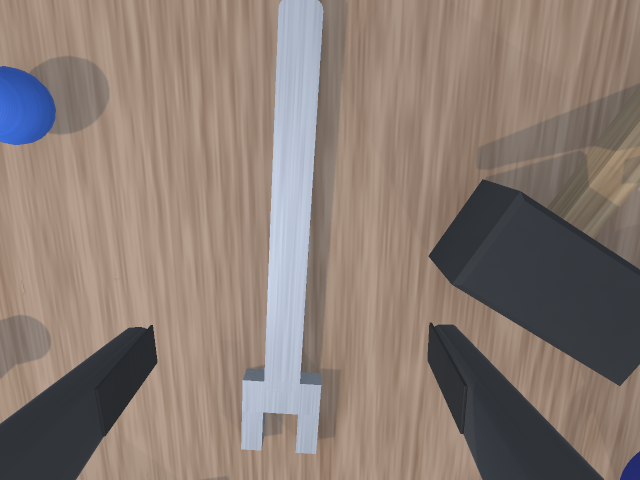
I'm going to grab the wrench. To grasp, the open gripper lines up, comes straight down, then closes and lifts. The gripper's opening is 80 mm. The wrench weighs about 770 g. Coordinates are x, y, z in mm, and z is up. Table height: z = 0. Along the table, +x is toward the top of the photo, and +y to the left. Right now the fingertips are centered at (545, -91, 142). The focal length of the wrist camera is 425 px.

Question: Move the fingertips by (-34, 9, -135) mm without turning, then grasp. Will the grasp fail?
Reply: No

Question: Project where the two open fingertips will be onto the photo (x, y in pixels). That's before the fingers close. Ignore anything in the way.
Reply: (229, 286) and (358, 285)
